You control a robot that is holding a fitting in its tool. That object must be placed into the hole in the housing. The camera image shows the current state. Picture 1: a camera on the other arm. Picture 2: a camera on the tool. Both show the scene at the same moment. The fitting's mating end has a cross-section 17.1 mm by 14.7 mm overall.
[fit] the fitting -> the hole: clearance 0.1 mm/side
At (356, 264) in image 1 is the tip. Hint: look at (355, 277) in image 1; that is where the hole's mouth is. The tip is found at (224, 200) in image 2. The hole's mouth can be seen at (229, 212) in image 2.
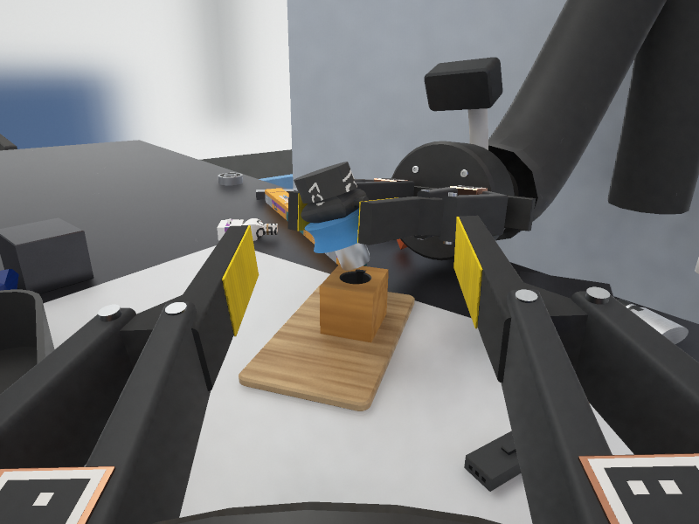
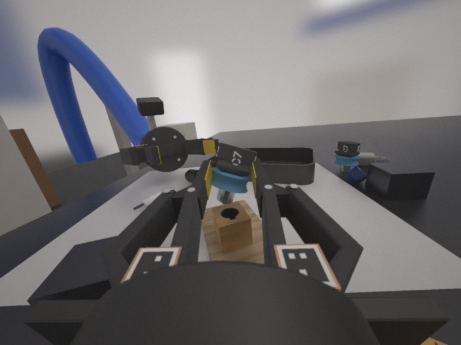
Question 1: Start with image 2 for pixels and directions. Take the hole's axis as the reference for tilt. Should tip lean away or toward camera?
away

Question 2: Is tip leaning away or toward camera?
toward

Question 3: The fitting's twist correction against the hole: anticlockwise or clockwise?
The twist correction is anticlockwise.

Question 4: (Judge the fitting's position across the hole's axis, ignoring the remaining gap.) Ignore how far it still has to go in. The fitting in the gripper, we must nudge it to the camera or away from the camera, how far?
To the camera, 5.3 mm.

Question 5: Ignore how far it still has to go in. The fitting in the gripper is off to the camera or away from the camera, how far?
Away from the camera, 5.3 mm.

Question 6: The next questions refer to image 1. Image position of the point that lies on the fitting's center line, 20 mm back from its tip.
(341, 226)

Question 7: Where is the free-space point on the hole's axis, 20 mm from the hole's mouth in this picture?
(356, 240)

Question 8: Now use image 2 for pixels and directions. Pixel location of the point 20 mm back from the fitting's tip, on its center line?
(230, 179)

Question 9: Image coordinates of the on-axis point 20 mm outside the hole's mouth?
(227, 192)

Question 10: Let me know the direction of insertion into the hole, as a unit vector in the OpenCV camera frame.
[0.10, 0.93, 0.34]

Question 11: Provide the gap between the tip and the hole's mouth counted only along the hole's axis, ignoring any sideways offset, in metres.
0.0099

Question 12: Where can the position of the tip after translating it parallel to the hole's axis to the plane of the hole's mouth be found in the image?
(225, 209)

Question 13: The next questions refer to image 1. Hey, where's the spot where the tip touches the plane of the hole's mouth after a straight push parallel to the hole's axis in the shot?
(356, 282)

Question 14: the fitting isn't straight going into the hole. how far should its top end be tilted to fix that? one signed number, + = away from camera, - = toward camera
-4°

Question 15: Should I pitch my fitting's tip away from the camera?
Yes.
